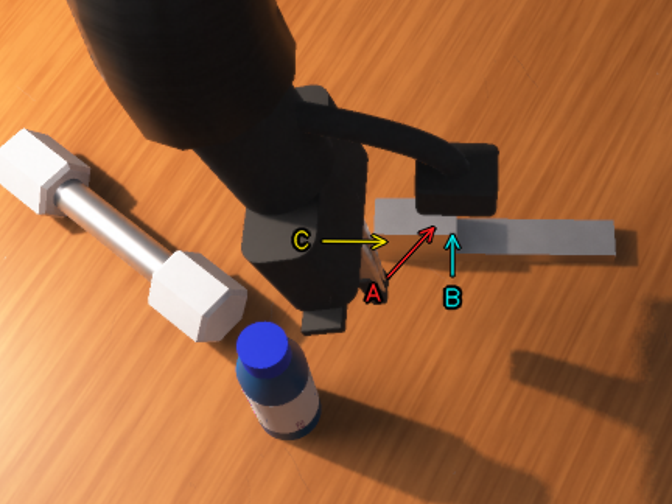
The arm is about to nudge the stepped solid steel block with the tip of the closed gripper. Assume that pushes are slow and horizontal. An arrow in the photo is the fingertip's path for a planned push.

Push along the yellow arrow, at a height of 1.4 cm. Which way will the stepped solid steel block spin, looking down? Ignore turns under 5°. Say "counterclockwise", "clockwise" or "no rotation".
no rotation
